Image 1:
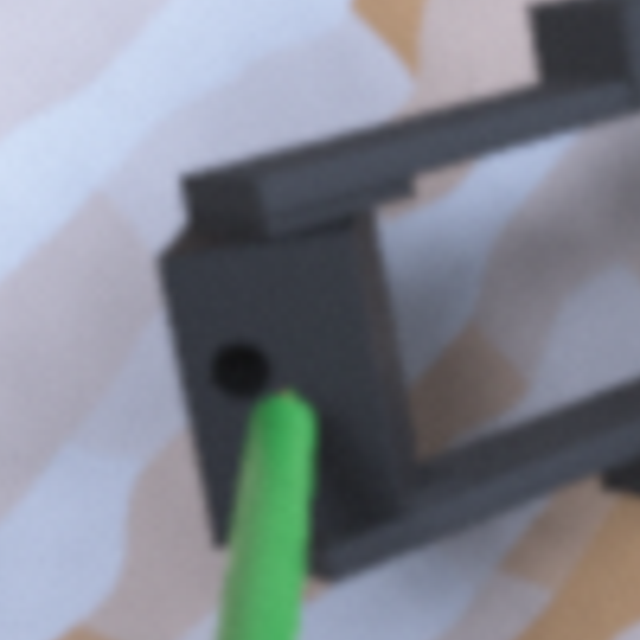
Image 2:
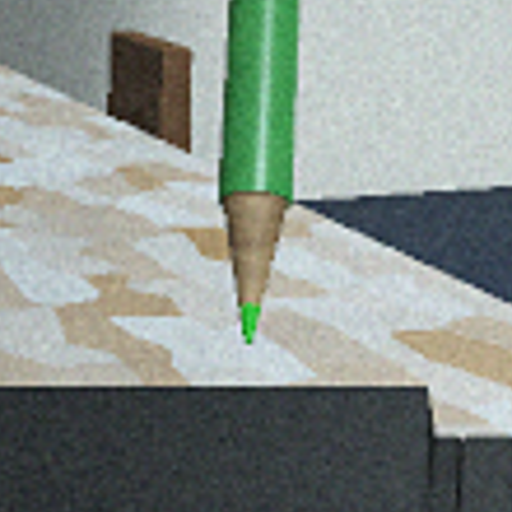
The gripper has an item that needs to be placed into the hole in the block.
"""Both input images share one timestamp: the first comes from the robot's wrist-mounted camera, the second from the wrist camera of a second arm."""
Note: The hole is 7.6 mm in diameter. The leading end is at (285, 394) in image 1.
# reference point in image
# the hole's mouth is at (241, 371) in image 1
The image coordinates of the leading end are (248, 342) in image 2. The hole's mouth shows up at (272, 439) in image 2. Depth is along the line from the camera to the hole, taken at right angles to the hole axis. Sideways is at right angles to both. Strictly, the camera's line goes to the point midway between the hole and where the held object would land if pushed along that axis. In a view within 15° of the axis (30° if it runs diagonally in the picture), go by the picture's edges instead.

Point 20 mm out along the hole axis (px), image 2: (286, 243)

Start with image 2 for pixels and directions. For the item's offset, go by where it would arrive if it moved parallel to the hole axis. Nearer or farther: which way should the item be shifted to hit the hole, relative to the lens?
Farther
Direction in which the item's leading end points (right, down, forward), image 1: [-0.12, -0.23, 0.96]
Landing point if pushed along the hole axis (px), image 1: (292, 379)
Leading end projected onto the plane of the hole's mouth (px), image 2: (242, 420)

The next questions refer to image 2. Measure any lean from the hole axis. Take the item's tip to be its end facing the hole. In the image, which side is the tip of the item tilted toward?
Right

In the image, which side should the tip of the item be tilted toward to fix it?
Left

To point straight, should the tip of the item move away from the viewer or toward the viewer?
toward

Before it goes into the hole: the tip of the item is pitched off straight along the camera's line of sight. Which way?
Away from the lens
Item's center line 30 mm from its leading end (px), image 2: (262, 49)
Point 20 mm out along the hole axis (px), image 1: (217, 415)

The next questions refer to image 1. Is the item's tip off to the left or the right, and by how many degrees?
The left, 4°
